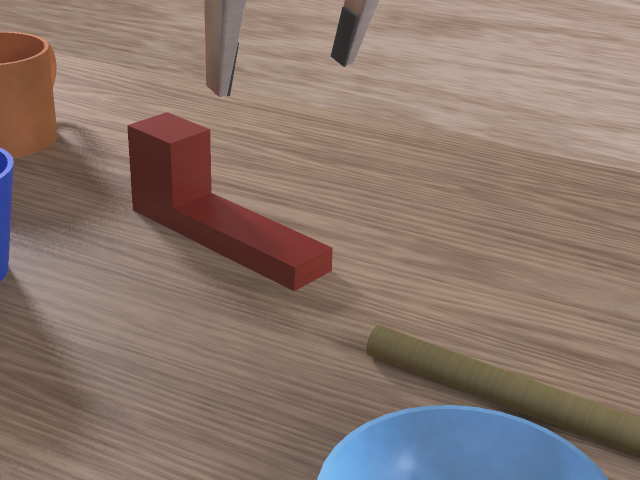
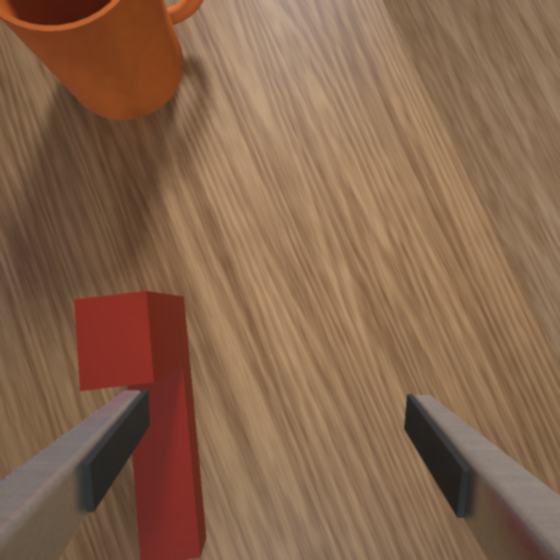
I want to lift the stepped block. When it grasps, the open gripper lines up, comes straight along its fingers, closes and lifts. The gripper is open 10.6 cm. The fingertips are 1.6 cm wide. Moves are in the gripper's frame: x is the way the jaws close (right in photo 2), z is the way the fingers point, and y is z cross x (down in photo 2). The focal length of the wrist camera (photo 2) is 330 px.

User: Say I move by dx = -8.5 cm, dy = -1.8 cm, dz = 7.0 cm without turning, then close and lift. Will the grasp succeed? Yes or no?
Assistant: Yes
